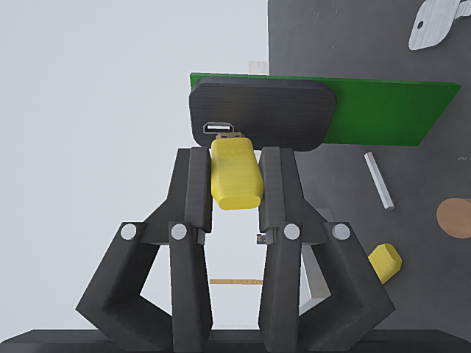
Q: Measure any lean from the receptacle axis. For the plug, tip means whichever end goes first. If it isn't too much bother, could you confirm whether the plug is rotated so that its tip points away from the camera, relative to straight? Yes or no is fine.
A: Yes
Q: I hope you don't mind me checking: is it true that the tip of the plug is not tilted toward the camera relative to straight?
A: Yes
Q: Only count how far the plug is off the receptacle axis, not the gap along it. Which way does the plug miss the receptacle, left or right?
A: right
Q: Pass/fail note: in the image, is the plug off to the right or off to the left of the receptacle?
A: Off to the right
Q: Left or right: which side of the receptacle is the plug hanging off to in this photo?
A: right
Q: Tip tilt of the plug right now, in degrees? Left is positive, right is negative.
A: +5°
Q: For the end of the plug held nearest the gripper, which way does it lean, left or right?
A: right
